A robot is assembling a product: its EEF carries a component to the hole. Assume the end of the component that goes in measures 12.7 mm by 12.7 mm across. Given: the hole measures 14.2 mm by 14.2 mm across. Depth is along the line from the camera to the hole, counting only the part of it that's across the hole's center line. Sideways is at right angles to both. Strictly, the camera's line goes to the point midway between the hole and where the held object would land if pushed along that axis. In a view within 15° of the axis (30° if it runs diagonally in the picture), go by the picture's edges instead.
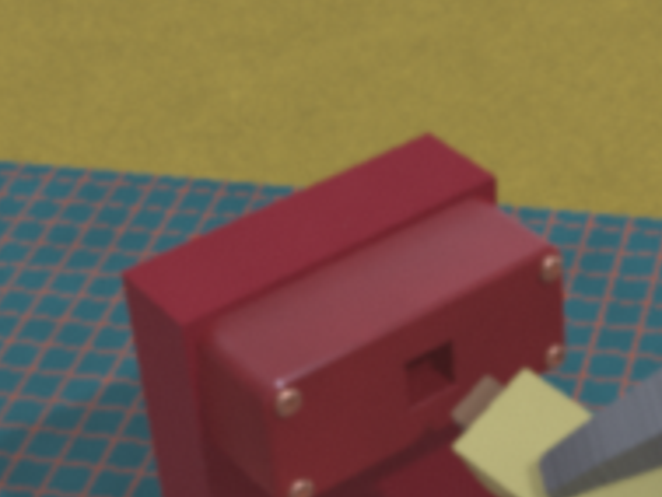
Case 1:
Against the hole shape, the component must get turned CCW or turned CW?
CW

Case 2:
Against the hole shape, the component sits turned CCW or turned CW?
CCW

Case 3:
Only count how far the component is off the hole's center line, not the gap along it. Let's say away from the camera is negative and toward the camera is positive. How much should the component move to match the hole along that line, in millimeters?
-5 mm
